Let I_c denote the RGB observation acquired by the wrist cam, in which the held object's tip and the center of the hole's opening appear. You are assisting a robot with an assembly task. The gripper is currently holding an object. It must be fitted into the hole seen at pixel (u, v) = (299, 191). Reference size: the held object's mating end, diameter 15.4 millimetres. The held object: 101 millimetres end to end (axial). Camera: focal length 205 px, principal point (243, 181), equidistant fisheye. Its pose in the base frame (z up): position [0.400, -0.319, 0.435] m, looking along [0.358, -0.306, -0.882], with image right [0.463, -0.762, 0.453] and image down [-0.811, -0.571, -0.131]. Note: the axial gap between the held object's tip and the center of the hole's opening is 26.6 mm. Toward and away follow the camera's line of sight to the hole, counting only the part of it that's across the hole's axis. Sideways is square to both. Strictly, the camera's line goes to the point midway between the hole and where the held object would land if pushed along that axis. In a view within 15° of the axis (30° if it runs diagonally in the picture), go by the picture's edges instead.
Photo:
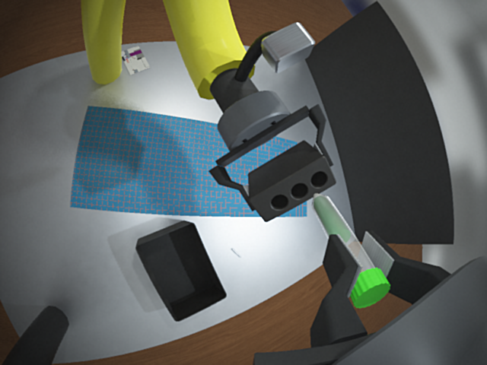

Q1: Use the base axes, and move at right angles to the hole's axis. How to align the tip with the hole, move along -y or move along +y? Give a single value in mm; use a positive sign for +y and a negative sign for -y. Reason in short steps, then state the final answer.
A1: Move right ≈ -10.8 mm, along [0.72, -0.26, 0.64]
Move farther from the camera ≈ 4.3 mm, along [-0.23, -0.97, -0.13]
y: -10.8 × -0.26 + 4.3 × -0.97 = -1.4 mm
Answer: -1.4
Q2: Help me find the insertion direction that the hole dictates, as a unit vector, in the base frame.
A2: [0.66, -0.05, -0.75]
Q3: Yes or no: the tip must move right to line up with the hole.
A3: no
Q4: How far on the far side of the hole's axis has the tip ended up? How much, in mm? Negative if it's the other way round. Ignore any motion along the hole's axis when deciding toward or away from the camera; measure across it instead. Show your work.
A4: Tip at (315, 195), hole at (299, 191)
Gap along the axis ≈ 26.6 mm
Pushed straight in, it lands at (307, 182)
Its miss has a component of 3.9 px closer to the camera
Scale that way ≈ 0.91 px/mm
Offset = 3.9 / 0.91 = 4.3 mm
Answer: -4.3
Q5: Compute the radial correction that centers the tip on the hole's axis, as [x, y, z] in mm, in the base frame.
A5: [-8.7, -1.4, -7.5]
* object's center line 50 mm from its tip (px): (338, 232)
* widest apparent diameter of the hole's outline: 17 px
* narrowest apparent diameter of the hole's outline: 15 px
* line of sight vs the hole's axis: 31°
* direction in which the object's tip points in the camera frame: [0.01, -0.41, 0.91]
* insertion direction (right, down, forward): [0.00, -0.40, 0.91]
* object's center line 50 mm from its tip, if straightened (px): (338, 232)
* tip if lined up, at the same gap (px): (306, 205)
